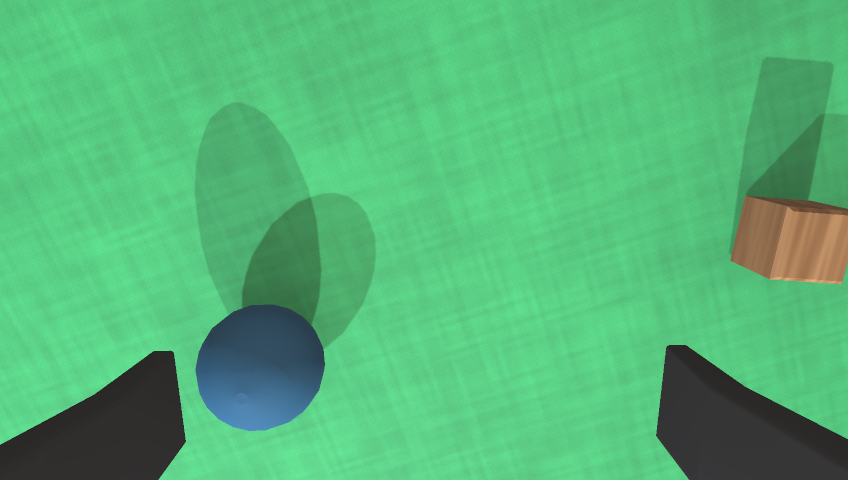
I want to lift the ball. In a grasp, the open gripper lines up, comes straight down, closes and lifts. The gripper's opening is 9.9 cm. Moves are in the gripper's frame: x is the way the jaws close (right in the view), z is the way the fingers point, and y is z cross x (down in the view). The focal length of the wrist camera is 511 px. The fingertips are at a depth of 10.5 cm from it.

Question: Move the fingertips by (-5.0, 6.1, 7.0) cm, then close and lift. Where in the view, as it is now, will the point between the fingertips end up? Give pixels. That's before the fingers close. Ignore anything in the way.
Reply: (285, 445)

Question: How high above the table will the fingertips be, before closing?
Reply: 3.9 cm

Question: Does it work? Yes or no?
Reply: No

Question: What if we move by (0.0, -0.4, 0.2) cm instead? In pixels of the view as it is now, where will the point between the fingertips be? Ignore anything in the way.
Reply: (421, 373)

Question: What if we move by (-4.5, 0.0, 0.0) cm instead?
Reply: (200, 398)
